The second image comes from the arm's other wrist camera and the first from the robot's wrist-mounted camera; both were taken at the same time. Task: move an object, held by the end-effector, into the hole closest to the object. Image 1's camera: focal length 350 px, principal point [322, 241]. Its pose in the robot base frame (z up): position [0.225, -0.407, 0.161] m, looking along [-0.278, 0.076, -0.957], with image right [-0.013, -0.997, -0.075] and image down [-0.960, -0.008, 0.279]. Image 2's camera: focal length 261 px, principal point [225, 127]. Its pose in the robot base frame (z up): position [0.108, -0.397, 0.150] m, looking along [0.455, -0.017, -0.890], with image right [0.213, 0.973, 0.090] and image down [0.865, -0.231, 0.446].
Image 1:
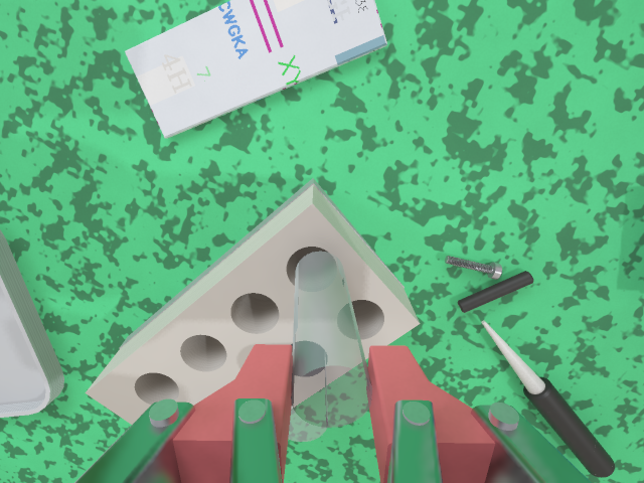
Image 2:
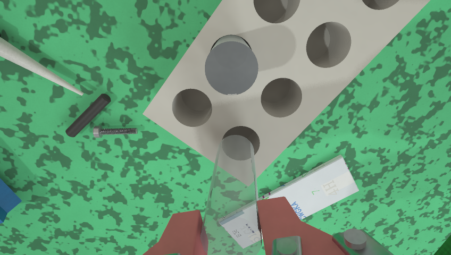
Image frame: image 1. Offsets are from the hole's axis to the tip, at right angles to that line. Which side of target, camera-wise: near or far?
Near.

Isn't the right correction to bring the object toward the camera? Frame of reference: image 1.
No

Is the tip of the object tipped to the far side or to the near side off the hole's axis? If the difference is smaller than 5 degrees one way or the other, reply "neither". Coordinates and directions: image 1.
neither
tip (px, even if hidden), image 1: [319, 272]
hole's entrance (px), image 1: [311, 269]
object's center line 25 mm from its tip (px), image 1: [323, 310]
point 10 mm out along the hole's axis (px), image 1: [311, 282]
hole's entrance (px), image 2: [240, 143]
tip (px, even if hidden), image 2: [235, 150]
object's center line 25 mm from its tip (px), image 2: [234, 178]
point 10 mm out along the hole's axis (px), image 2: [241, 152]
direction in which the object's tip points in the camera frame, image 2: [0.06, -0.37, 0.93]
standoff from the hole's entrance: 4.4 mm
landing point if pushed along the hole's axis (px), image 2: [235, 146]
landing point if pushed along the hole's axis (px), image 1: [319, 266]
